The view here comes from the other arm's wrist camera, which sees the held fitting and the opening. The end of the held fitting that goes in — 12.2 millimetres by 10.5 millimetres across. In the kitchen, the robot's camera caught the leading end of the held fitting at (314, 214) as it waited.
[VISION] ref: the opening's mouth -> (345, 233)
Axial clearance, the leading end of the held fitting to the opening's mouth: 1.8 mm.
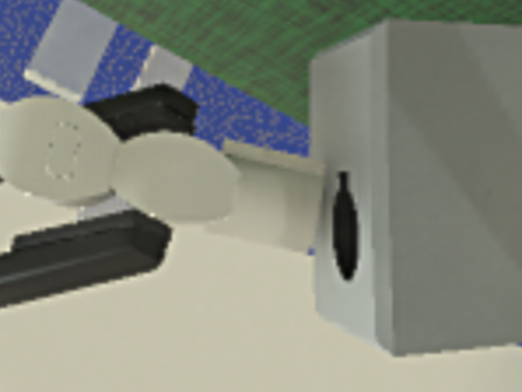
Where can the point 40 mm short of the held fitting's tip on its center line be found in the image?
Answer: (20, 145)
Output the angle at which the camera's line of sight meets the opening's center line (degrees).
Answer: 73.8°
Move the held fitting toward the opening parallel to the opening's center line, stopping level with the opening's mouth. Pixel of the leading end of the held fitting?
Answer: (328, 214)
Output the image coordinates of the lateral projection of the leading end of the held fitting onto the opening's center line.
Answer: (330, 234)
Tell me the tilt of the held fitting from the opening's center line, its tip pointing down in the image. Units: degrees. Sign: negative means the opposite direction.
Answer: 13.6
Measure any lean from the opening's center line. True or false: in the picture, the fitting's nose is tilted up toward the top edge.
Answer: False
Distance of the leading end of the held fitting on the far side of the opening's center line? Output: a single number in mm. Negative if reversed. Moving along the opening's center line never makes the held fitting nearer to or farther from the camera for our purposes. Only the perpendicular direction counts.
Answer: 7.6
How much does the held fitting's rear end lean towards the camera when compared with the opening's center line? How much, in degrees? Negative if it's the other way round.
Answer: -7.8
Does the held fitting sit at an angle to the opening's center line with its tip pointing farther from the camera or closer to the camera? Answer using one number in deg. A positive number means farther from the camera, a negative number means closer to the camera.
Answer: -7.8
